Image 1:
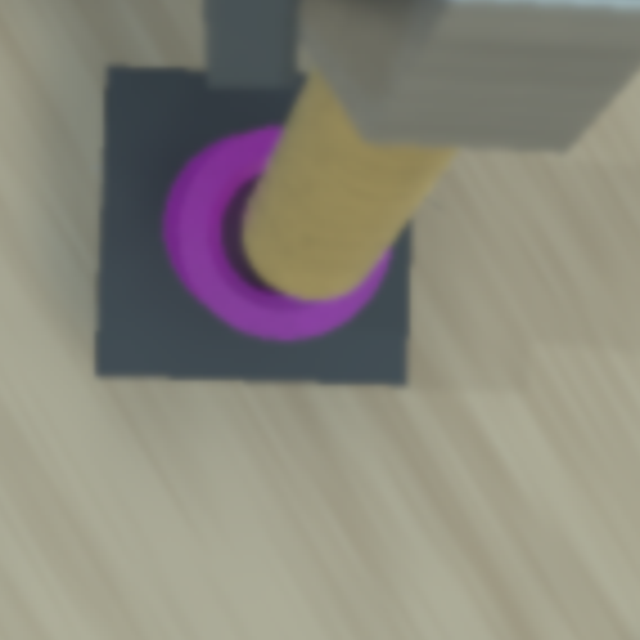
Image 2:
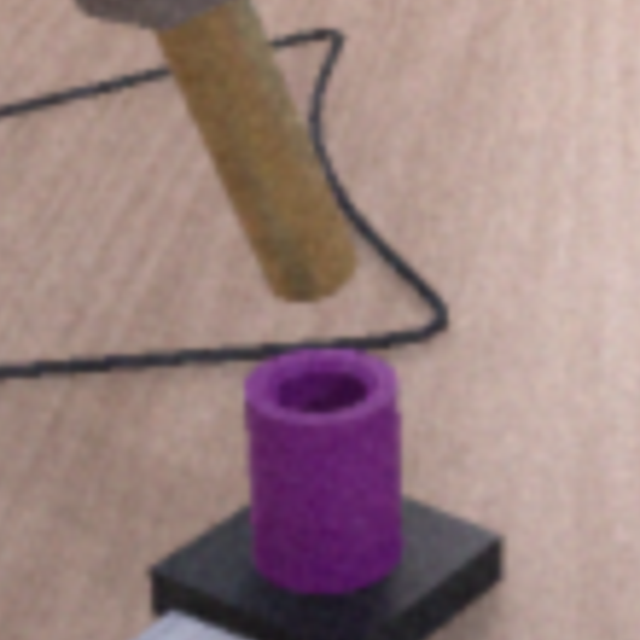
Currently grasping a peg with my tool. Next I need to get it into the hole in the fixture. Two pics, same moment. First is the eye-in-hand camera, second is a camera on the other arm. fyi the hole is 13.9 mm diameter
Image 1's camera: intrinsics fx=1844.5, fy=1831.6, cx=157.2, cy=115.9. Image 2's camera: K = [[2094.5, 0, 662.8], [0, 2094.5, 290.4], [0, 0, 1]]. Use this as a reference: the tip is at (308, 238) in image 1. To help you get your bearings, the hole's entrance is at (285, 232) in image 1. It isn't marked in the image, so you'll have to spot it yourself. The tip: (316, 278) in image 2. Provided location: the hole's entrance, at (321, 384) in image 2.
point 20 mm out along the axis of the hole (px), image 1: (310, 238)
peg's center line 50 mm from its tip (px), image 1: (438, 20)
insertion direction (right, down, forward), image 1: [-0.05, 0.03, 1.00]
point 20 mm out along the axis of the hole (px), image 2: (316, 264)
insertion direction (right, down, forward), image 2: [-0.04, 0.89, 0.45]
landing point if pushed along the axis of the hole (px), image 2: (321, 384)
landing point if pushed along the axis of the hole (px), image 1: (286, 233)
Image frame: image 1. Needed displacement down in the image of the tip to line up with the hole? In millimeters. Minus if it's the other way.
-0.1
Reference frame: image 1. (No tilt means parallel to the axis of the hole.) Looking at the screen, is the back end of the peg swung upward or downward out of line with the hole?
upward
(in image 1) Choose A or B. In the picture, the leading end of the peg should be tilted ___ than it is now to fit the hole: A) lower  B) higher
B
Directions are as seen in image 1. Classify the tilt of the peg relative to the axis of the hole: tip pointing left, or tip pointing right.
left
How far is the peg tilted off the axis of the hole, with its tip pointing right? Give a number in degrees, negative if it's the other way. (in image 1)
-4
